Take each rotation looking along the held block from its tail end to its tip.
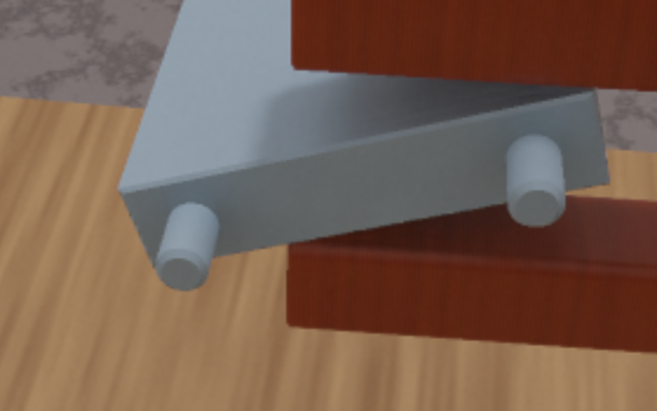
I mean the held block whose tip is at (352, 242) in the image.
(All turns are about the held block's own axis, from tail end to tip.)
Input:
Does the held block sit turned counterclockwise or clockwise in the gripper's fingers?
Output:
clockwise

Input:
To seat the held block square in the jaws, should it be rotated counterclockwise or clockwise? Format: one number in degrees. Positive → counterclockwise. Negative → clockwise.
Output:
18
